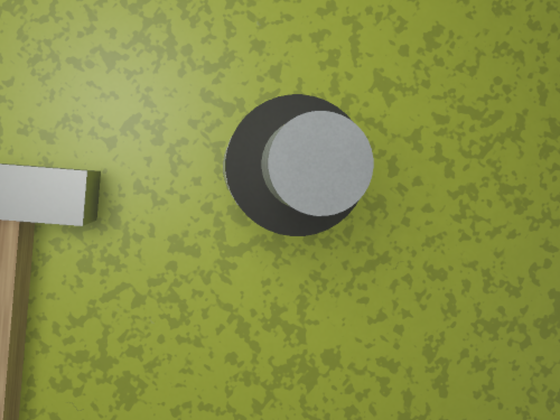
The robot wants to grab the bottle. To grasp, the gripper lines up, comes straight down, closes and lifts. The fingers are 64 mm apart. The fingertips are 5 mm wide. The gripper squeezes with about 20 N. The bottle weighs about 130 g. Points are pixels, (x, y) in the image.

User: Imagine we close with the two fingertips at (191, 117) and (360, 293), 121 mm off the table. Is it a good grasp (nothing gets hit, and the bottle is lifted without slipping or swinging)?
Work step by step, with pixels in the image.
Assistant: Way in: clear.
Between the pads: nothing. They close 1 mm short of it.
Answer: No
